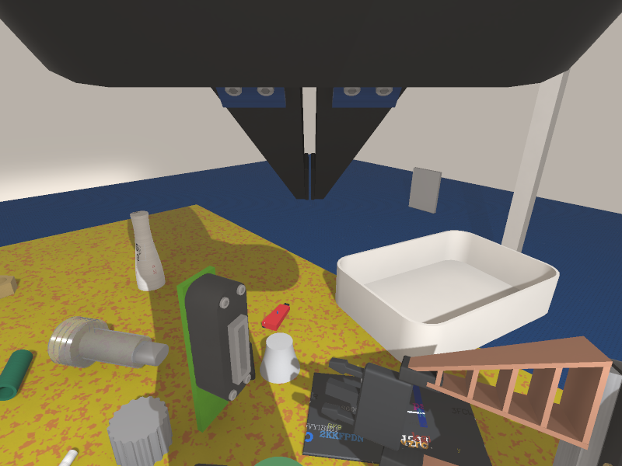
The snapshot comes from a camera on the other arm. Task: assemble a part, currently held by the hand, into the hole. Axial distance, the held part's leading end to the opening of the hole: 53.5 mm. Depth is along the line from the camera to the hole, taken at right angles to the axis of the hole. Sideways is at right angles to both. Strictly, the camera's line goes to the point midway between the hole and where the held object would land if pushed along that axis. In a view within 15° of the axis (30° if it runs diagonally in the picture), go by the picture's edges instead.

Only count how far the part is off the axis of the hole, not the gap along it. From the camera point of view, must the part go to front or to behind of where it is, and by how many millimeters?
To behind, 4.8 mm
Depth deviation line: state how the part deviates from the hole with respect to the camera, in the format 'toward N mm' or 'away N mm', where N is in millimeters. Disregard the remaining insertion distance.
toward 4.8 mm
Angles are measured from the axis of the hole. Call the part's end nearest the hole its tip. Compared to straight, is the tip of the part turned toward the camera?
Yes
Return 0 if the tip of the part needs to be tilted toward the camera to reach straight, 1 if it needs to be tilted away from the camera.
1
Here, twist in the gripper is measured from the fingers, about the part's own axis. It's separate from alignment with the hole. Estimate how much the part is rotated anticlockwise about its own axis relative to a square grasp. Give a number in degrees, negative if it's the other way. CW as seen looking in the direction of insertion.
8
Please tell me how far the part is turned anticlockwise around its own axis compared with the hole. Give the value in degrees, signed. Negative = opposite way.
-11
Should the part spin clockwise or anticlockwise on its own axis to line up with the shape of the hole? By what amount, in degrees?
anticlockwise, 11°
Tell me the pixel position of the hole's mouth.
[242, 351]
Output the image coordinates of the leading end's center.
[326, 385]
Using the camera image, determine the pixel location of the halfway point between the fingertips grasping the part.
[391, 409]
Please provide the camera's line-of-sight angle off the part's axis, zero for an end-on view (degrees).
79°
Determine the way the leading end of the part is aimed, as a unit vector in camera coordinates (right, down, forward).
[-0.92, -0.20, 0.34]
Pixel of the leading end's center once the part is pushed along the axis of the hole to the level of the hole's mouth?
[238, 350]
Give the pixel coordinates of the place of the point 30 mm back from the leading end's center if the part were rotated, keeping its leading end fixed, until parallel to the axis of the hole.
[386, 408]
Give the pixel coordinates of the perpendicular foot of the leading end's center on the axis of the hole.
[329, 384]
